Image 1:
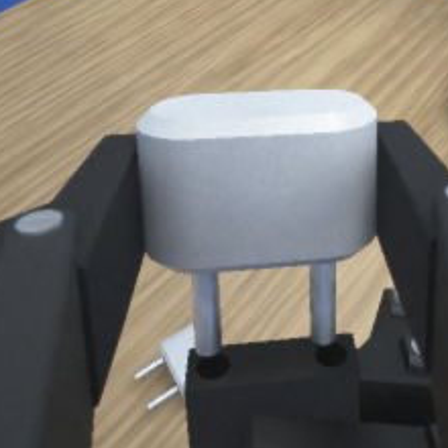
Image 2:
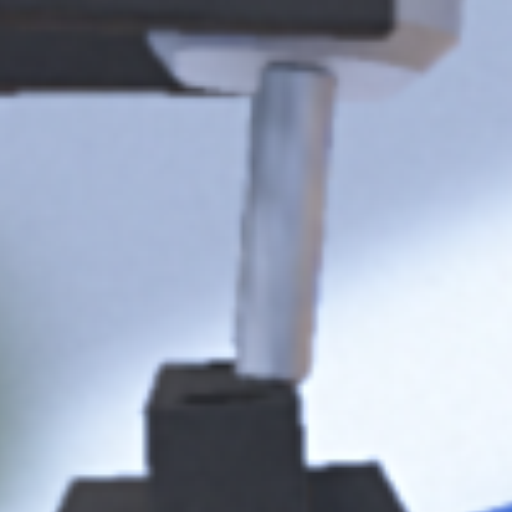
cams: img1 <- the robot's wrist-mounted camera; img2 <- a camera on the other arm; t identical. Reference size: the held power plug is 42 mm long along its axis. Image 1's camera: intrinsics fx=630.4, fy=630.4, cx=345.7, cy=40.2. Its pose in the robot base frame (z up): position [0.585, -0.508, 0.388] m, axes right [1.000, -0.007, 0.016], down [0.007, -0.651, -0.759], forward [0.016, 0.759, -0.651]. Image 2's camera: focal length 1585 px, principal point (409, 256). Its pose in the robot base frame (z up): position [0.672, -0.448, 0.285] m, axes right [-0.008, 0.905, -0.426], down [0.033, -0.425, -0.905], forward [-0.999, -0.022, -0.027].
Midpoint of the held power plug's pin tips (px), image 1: (266, 344)
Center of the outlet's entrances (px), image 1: (273, 360)
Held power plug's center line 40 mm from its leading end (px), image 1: (259, 114)
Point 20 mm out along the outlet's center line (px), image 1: (269, 256)
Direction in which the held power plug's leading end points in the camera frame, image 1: [0.00, 0.98, 0.19]
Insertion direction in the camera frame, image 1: [-0.01, 0.95, 0.31]
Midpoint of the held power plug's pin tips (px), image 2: (267, 365)
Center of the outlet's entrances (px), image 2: (222, 379)
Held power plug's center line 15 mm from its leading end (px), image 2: (287, 125)
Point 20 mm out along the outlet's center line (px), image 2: (207, 53)
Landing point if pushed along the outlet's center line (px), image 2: (268, 375)
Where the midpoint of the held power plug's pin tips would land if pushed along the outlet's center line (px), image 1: (266, 347)
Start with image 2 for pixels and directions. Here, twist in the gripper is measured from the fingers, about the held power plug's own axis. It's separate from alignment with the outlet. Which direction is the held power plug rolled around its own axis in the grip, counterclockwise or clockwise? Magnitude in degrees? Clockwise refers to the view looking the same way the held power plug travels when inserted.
0.0 degrees
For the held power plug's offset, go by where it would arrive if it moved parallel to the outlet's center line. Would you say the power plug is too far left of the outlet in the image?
No
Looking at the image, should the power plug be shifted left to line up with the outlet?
Yes
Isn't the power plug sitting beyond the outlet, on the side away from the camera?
Yes
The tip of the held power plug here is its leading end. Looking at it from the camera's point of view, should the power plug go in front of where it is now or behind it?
front
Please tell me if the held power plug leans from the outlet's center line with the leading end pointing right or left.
Left
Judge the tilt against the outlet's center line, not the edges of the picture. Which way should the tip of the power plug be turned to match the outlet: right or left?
Right
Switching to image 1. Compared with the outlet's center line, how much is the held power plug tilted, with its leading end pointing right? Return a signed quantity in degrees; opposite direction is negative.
0.0
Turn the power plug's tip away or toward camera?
away
